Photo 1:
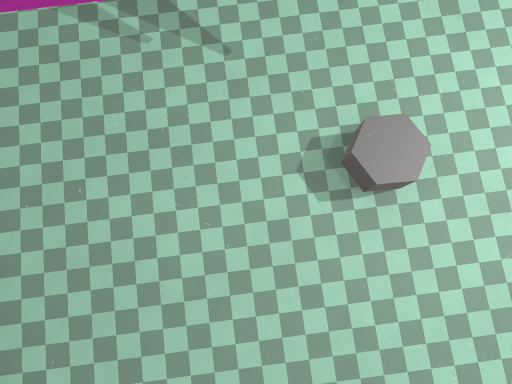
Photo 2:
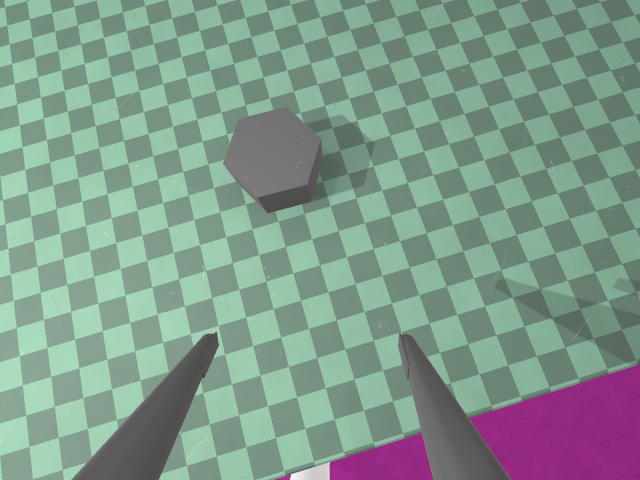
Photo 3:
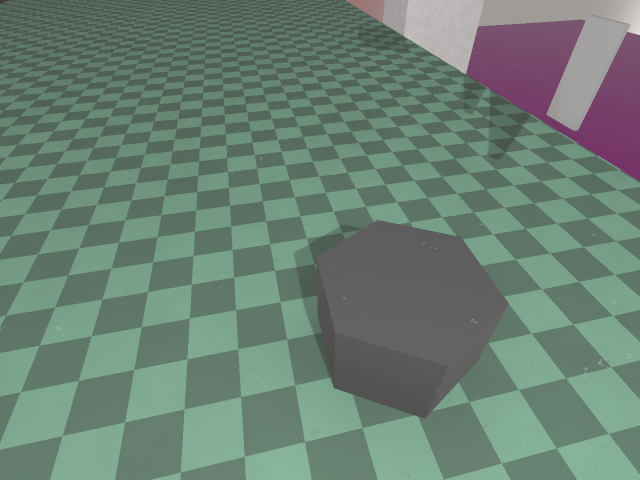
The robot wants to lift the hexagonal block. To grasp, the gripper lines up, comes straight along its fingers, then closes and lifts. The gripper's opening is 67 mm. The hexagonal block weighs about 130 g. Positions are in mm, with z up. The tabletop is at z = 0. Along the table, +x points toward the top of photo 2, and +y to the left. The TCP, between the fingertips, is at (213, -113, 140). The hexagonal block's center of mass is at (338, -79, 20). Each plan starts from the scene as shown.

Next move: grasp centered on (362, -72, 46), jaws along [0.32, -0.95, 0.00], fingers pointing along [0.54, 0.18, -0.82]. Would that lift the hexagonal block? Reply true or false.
false

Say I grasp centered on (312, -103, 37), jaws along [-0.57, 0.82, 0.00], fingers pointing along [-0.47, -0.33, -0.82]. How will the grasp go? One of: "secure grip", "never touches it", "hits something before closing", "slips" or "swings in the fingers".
slips

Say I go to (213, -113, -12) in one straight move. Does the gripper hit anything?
Yes

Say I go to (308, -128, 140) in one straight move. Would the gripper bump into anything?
No

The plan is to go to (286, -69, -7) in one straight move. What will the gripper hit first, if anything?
The table
